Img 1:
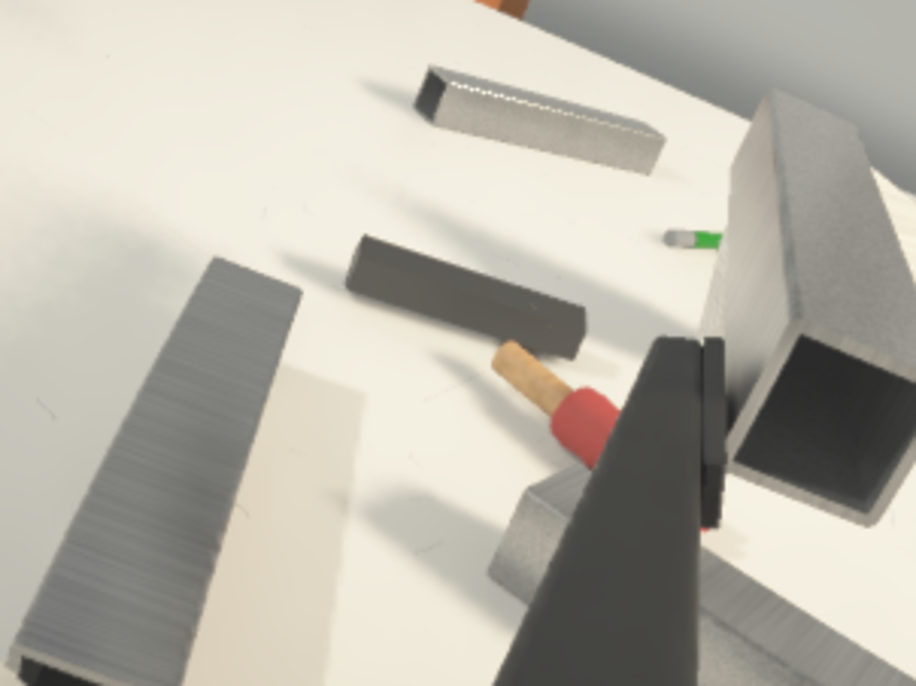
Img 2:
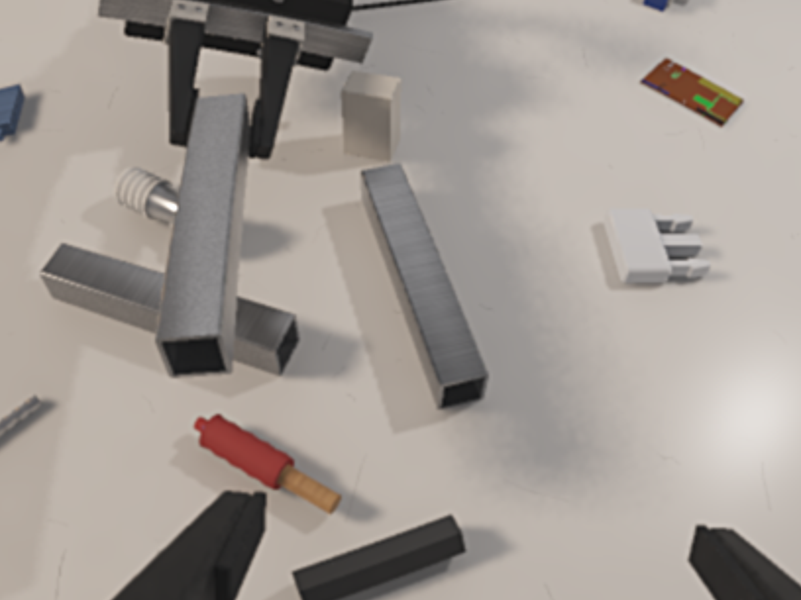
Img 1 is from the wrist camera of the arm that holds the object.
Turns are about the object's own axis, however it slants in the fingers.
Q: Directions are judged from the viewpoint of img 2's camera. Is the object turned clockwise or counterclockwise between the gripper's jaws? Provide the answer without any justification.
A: counterclockwise
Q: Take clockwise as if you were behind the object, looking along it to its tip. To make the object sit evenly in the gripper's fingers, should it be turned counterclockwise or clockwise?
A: counterclockwise
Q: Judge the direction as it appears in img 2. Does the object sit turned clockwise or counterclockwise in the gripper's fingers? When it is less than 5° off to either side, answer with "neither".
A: counterclockwise
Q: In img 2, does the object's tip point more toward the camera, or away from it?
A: toward
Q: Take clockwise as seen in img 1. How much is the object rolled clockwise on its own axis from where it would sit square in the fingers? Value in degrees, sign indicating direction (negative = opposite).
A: +19
